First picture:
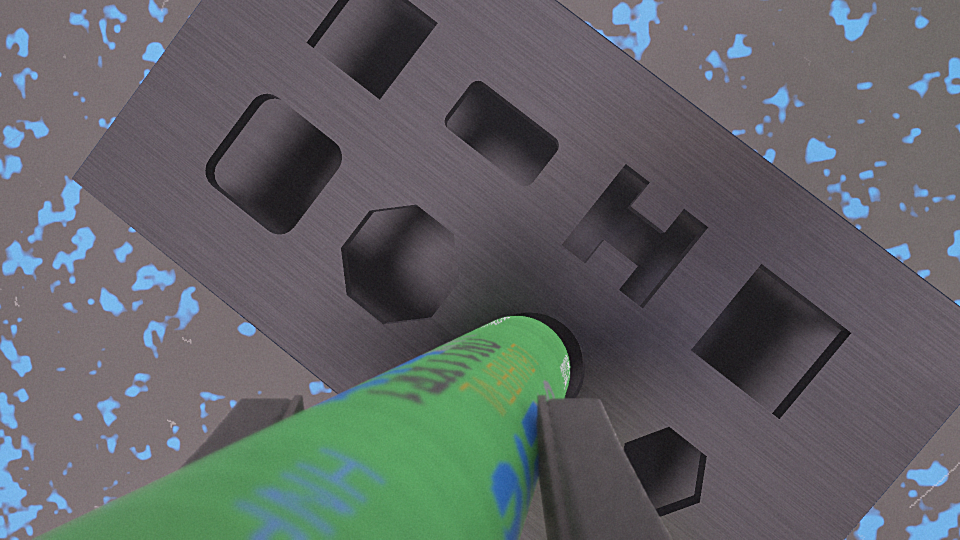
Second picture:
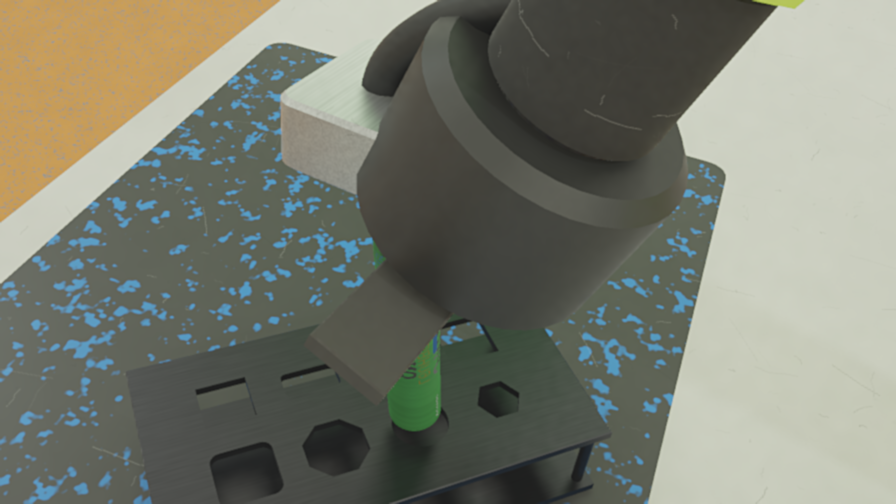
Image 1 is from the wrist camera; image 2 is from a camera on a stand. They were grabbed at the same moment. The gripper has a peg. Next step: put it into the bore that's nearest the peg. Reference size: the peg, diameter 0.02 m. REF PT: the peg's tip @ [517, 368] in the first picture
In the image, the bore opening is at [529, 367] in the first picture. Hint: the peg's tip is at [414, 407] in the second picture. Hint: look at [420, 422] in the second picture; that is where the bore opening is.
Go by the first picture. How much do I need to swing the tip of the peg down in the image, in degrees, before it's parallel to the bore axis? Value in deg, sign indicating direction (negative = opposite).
-0.8
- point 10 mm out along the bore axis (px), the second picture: [421, 406]
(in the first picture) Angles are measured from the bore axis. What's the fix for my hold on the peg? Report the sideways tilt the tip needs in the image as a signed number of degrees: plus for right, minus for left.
-8.3°
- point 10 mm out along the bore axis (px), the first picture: [530, 377]
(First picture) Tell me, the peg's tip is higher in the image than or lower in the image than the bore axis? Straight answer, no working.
higher
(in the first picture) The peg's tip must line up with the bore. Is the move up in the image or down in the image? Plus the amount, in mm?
down, 1.8 mm
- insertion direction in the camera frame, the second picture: [-0.08, 0.73, 0.68]
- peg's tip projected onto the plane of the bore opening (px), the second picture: [413, 424]
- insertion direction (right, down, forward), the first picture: [0.07, -0.02, 1.00]
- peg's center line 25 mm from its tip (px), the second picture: [412, 372]
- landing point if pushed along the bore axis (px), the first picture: [517, 358]
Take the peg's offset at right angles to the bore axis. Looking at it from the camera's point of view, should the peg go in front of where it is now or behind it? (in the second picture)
behind
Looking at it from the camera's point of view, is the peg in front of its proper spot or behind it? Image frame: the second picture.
front
